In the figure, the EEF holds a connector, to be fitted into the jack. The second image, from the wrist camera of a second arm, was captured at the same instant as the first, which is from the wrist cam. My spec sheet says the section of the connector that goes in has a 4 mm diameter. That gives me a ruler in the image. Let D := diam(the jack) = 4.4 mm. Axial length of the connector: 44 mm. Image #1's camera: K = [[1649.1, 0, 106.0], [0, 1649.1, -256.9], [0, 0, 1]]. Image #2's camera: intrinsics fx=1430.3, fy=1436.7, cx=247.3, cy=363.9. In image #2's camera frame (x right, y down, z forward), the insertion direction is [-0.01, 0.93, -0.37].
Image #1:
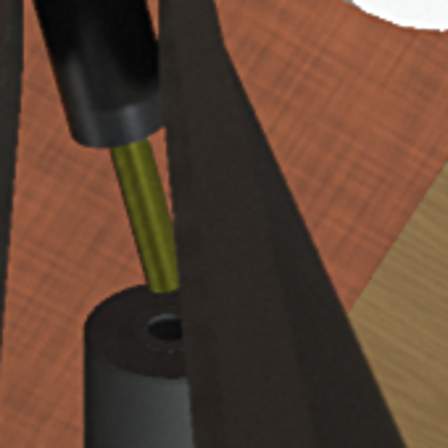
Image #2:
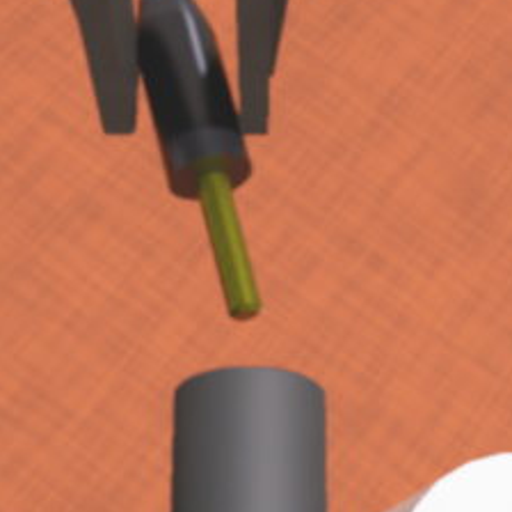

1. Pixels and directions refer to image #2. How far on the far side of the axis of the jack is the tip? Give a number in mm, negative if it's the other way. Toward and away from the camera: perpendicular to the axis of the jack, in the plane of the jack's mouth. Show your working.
Image #2: tip at (246, 315), jack at (249, 392)
Image #1: tip at (168, 285), jack at (169, 328)
Let g be the gap along the axis, d the offset away from image #2's camera, and s the offset to the right in image #2
s ≈ -0.4 mm
In image #2 it looks 8.6 mm out along the axis: 0.94 g - 0.35 d = 8.6
In image #1 it looks 3.9 mm out along the axis: 0.83 g + 0.55 d + 0.04 s = 3.9
Solving: g = 7.6 mm, d = -4.3 mm
=> -4.3

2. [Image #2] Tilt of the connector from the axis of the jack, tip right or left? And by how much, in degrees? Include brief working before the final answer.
Tip at (246, 315)
30 mm back along its center line: (188, 91)
If it were straight, that would be at (248, 85)
The difference has a component of 60.8 px left
At about 8.36 px/mm, that's 60.8 / 8.36 = 7.3 mm
Its rear end leans asin(7.3 / 30) = 14° that way, so its tip points right
=> 14 degrees right

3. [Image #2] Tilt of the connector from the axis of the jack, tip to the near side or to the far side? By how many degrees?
0 degrees

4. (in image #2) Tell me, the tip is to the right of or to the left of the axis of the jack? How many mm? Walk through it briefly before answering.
Tip at (246, 315), jack at (249, 392)
Gap along the axis ≈ 7.6 mm
Pushed straight in, it lands at (246, 379)
Its miss has a component of 3.5 px left
Scale that way ≈ 8.98 px/mm
Offset = 3.5 / 8.98 = 0.4 mm
=> 0.4 mm left
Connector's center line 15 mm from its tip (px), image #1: (130, 147)
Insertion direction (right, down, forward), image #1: [0.00, 0.97, 0.24]
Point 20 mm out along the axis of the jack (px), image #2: (250, 233)
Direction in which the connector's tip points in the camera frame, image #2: [0.23, 0.90, -0.36]
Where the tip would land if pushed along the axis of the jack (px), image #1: (167, 354)
